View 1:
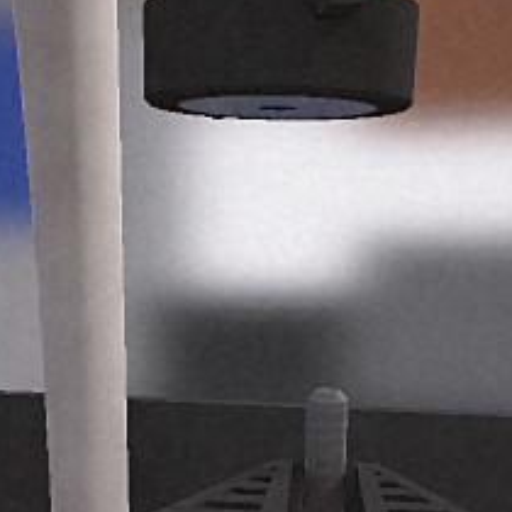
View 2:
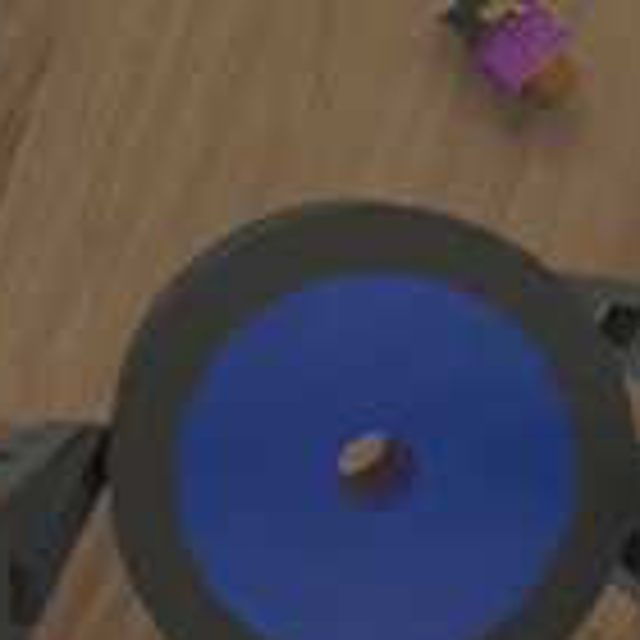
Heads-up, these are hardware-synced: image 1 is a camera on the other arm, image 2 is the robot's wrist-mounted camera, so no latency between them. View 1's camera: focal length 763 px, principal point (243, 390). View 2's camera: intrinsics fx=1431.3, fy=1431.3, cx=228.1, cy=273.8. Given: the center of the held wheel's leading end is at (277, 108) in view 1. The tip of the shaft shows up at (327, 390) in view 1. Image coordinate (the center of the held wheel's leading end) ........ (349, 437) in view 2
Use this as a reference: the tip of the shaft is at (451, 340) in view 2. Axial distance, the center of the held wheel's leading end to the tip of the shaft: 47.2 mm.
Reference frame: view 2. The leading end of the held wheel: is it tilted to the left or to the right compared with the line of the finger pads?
Left
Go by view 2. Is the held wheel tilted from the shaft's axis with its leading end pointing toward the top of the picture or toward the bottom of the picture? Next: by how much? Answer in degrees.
0 degrees
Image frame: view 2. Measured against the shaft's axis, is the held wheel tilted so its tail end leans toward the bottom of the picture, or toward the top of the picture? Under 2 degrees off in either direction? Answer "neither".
neither
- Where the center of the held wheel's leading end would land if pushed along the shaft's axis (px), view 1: (273, 370)
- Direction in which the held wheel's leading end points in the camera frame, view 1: [-0.02, 0.97, 0.25]
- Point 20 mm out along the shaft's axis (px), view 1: (331, 269)
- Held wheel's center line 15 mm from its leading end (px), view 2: (376, 473)
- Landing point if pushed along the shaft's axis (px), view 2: (306, 359)
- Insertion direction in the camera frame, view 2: [-0.03, -0.10, 0.99]
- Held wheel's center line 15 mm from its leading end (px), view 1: (280, 15)
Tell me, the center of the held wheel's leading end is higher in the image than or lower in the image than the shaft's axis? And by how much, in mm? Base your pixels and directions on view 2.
Lower, 2 mm
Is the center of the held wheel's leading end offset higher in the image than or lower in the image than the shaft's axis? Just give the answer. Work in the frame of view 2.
Lower
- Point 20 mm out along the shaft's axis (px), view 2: (483, 365)
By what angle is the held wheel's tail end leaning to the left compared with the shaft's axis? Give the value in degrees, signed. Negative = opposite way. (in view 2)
-2
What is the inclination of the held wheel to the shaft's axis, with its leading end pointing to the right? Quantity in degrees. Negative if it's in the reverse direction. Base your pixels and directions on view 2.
-2
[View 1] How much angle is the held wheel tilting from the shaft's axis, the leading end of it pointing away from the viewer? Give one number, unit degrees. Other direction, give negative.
2
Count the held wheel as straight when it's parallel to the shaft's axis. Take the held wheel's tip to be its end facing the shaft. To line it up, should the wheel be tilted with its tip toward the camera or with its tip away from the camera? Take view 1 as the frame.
Tilt it 2° with its tip toward the camera.
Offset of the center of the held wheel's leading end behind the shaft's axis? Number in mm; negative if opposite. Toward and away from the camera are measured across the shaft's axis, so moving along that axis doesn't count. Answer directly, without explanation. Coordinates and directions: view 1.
17
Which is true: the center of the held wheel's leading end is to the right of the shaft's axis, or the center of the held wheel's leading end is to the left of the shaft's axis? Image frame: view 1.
Left
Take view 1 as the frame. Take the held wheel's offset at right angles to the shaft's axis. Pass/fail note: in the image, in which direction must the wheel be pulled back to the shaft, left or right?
Right
